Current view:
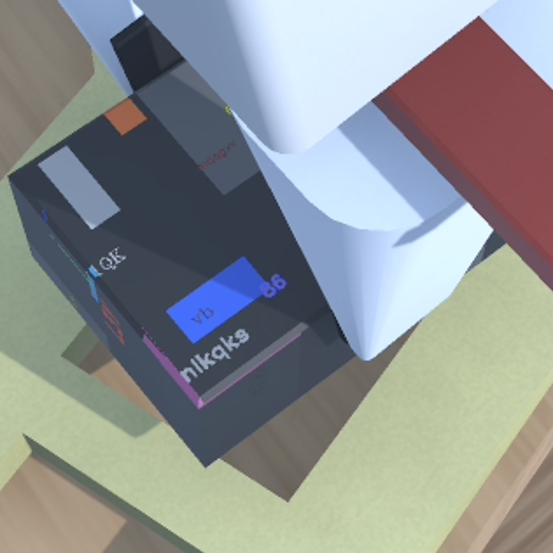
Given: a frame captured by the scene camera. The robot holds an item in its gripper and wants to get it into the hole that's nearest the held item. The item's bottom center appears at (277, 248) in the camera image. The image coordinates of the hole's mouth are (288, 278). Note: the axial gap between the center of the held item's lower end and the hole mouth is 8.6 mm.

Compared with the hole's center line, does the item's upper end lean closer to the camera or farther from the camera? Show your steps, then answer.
Bottom at (277, 248)
10 mm back along its center line: (278, 220)
If it were straight, that would be at (272, 217)
The difference has a component of 4.1 px closer to the camera
At about 6.11 px/mm, that's 4.1 / 6.11 = 0.7 mm
Its upper end leans asin(0.7 / 10) = 4° that way, so its bottom points farther from the camera
Final answer: closer
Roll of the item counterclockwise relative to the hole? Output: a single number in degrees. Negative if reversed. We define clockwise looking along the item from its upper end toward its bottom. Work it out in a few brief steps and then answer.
Across its bottom, its midline runs from (122, 359) to (423, 145)
Matched to the hole, that would run from (162, 395) to (384, 112)
So it's rolled about 16° clockwise
Final answer: -16
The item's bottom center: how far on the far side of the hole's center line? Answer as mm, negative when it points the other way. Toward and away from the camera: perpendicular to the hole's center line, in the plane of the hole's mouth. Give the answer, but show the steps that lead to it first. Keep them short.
Bottom at (277, 248), hole at (288, 278)
Gap along the axis ≈ 8.6 mm
Pushed straight in, it lands at (281, 274)
Its miss has a component of 4.5 px farther from the camera
Scale that way ≈ 5.81 px/mm
Offset = 4.5 / 5.81 = 0.8 mm
Final answer: 0.8
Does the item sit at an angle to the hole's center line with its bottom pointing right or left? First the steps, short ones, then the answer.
Bottom at (277, 248)
10 mm back along its center line: (278, 220)
If it were straight, that would be at (272, 217)
The difference has a component of 5.0 px right
At about 6.95 px/mm, that's 5.0 / 6.95 = 0.7 mm
Its upper end leans asin(0.7 / 10) = 4° that way, so its bottom points left
Final answer: left
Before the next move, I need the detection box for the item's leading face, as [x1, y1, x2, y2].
[41, 55, 507, 462]
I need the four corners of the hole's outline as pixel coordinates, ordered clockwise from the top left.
(288, 77), (507, 203), (287, 502), (60, 355)
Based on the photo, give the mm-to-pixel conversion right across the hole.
6.5
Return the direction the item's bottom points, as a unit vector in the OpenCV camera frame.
[-0.09, 0.36, 0.93]
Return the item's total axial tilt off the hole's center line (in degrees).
6°
